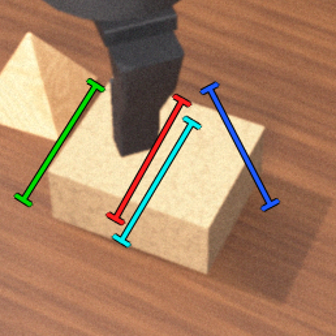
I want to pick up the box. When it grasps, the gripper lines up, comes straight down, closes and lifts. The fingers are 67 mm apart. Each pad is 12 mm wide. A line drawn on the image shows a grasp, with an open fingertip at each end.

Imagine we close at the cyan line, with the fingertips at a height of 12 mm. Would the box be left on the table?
No
